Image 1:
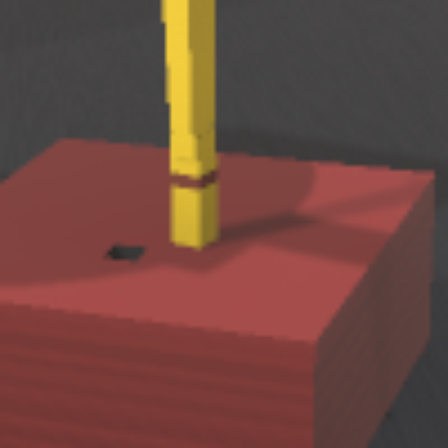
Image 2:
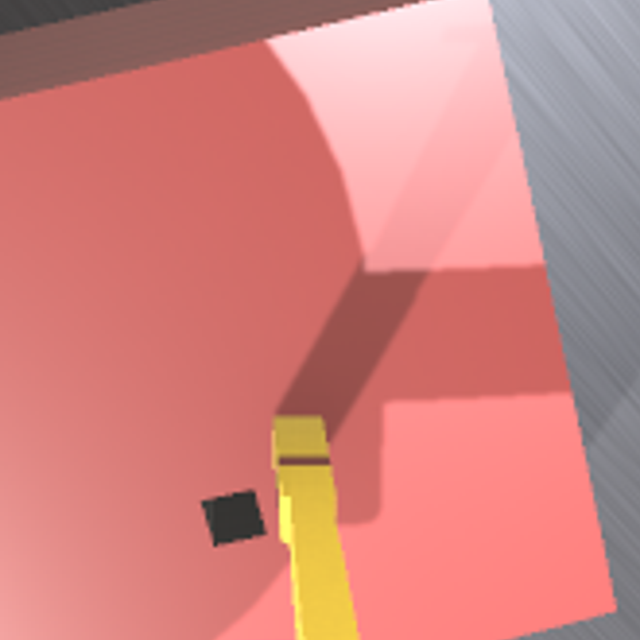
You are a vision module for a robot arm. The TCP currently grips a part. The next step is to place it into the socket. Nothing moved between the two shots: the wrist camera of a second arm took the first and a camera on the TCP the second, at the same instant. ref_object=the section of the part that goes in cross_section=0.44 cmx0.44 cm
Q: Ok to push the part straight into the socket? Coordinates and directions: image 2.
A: Not yet. Twist the part 13° counterclockwise, as seen from its back end. Move the part 6 mm left and 8 mm farther from the camera. Then guide it straight in.
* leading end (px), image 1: (195, 240)
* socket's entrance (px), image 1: (125, 252)
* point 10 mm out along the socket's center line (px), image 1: (122, 182)
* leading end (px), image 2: (297, 437)
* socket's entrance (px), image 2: (234, 518)
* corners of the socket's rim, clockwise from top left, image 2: (200, 500), (254, 488), (267, 534), (214, 546)
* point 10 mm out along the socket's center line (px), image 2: (237, 571)
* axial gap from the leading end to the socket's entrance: 0 mm
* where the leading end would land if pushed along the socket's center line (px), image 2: (297, 437)
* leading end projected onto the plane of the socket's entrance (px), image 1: (195, 241)
